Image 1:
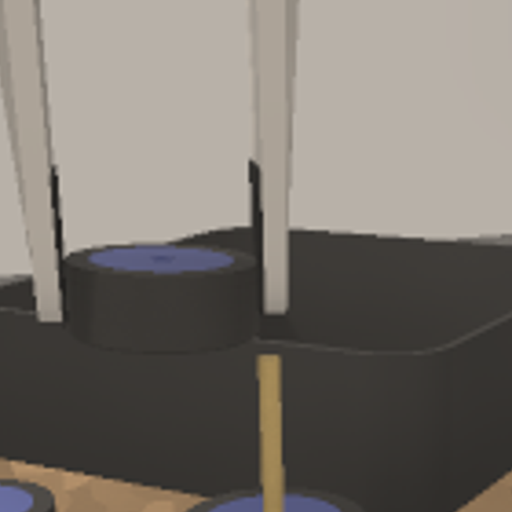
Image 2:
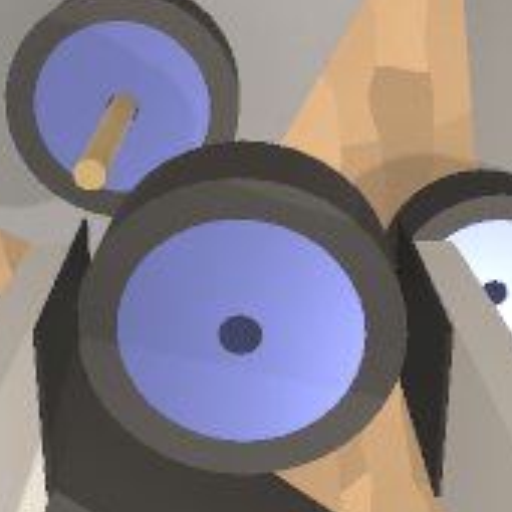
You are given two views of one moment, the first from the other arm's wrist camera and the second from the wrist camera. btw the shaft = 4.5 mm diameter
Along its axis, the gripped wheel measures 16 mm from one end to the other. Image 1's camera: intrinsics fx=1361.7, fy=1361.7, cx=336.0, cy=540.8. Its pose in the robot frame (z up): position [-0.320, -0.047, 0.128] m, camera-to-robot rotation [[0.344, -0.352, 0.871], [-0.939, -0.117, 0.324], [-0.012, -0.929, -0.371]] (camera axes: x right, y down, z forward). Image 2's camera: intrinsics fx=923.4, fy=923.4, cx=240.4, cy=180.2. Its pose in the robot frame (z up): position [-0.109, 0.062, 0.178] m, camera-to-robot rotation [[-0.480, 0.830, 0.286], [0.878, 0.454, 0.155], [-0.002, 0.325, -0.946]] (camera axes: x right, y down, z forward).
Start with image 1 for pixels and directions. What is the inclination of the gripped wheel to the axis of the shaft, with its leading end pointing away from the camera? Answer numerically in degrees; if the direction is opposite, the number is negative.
0
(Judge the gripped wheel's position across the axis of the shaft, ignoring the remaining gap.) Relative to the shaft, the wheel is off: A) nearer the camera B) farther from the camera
B
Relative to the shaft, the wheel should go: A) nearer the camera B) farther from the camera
A
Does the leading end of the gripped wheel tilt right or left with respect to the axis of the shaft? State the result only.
left
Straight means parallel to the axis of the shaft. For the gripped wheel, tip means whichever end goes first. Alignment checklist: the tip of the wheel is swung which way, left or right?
left
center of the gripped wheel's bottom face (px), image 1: (162, 333)
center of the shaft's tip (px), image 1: (268, 357)
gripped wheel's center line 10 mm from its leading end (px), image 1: (162, 287)
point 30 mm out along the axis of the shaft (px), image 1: (264, 211)
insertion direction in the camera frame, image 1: [0.01, 0.93, 0.37]
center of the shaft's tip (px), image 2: (89, 175)
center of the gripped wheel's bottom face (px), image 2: (245, 279)
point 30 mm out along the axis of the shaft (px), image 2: (45, 265)
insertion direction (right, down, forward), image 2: [0.00, -0.32, 0.95]
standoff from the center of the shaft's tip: 2.8 mm
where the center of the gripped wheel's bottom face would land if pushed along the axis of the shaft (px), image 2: (245, 270)
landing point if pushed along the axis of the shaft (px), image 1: (163, 346)
